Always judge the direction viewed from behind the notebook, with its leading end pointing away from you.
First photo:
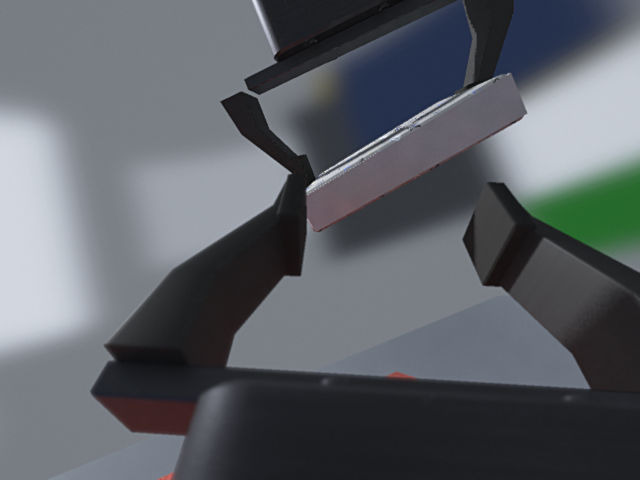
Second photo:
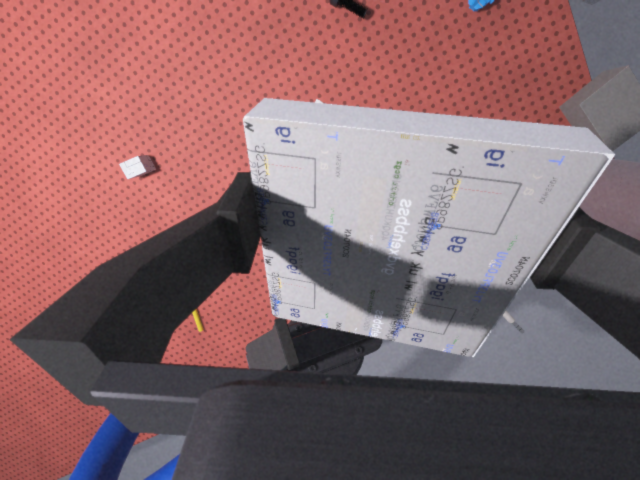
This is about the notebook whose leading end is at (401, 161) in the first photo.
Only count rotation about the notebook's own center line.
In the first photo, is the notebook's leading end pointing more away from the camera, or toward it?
toward
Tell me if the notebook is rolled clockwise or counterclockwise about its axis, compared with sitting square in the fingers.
clockwise
